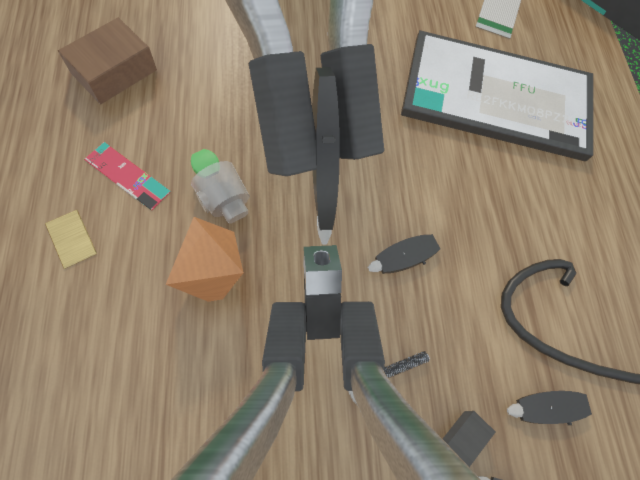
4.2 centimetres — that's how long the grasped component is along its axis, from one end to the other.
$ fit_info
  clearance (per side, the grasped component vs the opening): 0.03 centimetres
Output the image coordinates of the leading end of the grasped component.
(324, 241)
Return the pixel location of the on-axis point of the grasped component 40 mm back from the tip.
(324, 80)
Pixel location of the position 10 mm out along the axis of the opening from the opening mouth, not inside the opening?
(322, 224)
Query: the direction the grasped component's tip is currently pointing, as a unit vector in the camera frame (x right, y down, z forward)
[0.00, 0.86, 0.52]
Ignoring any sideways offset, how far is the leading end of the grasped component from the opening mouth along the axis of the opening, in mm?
5 mm
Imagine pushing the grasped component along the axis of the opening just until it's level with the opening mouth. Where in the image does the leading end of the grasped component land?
(324, 256)
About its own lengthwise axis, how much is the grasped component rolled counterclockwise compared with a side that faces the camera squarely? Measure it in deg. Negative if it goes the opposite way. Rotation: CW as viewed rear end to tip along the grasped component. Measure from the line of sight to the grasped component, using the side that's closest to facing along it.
+6
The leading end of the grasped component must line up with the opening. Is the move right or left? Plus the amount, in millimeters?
Left, 1 mm
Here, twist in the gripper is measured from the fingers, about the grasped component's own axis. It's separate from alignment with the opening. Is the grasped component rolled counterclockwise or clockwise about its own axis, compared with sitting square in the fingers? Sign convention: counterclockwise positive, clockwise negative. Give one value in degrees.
-27
